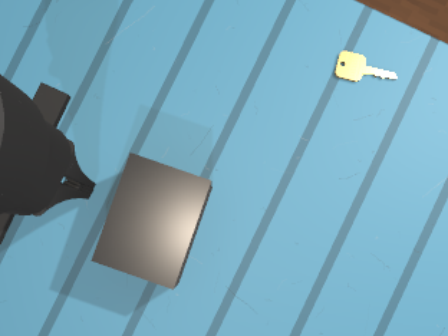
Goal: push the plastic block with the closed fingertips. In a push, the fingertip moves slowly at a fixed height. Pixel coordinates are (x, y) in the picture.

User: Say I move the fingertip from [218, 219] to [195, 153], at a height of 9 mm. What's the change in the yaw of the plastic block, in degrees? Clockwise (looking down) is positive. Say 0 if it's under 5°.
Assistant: -24
